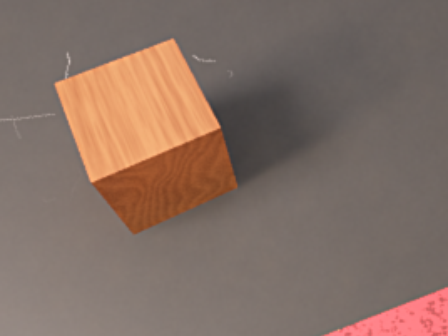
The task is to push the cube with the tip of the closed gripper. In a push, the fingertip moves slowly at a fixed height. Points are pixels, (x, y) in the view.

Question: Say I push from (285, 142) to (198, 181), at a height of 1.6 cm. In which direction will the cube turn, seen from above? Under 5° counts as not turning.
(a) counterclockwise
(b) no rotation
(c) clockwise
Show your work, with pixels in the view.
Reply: In the view, it goes mostly left.
The center of mass is at (153, 139). Projected to the push's height, it's at (158, 149).
The push's line passes below the center of mass.
Pushing left, below the center of mass, turns it clockwise.
Answer: c
